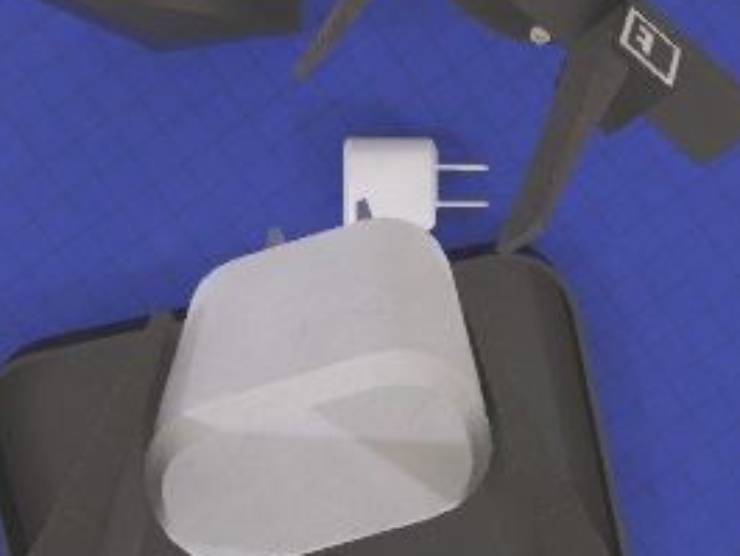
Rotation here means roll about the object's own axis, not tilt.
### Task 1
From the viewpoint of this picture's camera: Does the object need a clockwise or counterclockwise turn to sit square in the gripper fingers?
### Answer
Clockwise

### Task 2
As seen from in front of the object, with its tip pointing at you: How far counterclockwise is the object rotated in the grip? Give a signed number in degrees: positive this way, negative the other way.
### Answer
-19
